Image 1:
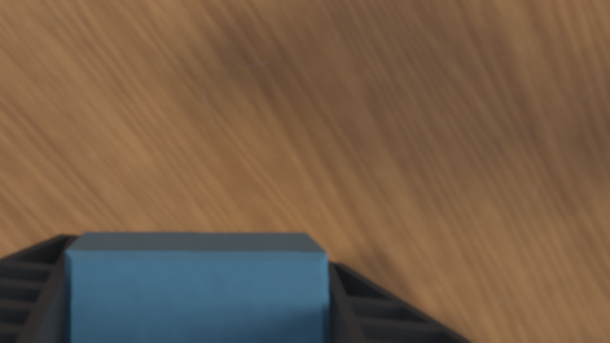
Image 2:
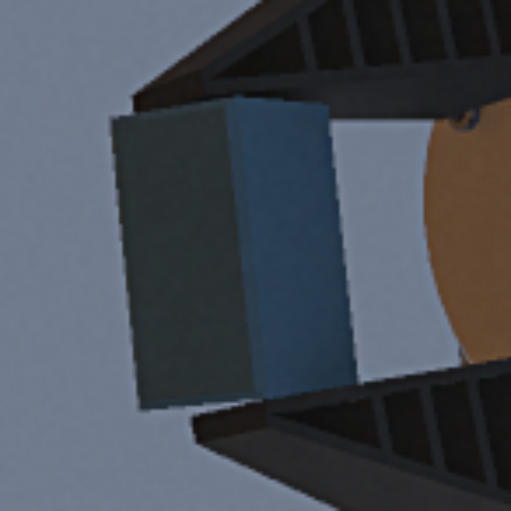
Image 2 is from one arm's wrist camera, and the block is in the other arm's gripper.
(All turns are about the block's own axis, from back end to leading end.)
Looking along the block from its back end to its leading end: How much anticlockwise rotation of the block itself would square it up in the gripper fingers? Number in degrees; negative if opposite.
-5
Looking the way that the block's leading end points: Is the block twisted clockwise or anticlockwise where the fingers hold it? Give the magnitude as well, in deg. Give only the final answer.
Anticlockwise, 5 degrees
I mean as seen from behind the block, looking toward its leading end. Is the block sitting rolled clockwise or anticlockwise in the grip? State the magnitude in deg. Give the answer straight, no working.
Anticlockwise, 5 degrees
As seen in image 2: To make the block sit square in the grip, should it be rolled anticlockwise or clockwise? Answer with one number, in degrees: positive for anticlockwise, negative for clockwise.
+5
